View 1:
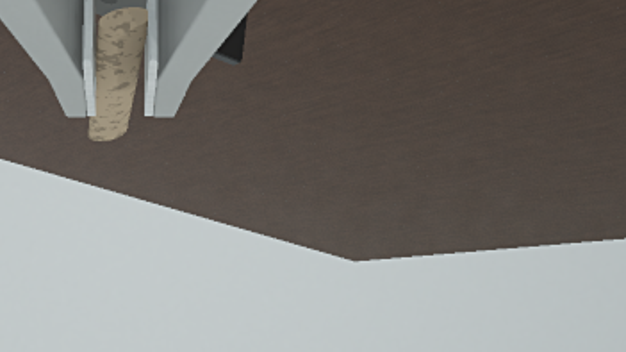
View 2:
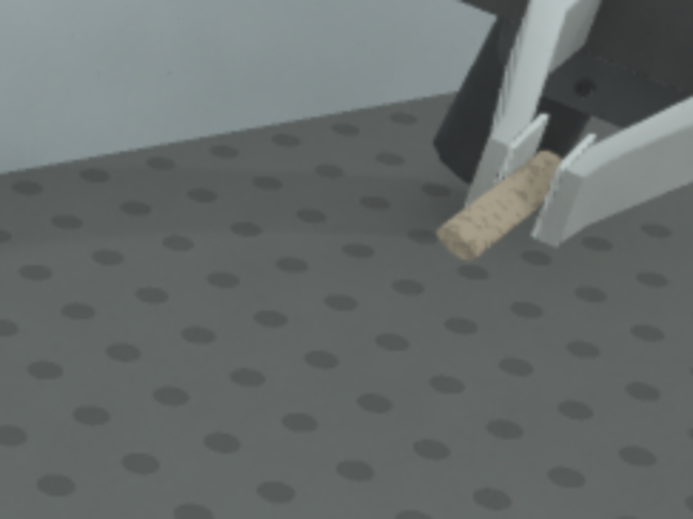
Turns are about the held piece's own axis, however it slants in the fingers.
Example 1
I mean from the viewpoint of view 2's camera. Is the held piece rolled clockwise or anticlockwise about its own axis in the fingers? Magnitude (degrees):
Clockwise, 14.7°
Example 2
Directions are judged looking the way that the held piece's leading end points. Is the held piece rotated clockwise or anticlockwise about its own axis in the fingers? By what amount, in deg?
Anticlockwise, 14.7°
